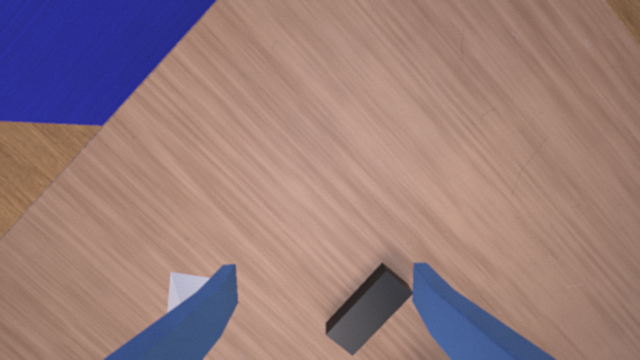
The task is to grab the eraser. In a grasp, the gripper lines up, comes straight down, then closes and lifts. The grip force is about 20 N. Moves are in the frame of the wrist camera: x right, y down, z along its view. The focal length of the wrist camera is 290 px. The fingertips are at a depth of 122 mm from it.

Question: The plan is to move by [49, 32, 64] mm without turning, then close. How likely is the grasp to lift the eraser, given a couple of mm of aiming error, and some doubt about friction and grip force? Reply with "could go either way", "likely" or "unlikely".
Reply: could go either way
